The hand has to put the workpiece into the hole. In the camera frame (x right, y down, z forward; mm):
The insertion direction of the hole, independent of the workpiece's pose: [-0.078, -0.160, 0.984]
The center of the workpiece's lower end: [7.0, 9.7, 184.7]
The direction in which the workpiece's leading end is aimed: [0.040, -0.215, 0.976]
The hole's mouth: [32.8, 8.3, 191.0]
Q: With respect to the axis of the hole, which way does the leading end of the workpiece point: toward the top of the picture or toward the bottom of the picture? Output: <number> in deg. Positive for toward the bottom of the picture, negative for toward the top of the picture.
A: -3

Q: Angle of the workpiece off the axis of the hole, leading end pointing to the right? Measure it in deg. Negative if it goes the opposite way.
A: 7

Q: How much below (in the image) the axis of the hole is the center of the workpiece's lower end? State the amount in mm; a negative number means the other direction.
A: 0.4

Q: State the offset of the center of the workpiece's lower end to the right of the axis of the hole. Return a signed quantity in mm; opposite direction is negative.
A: -26.3
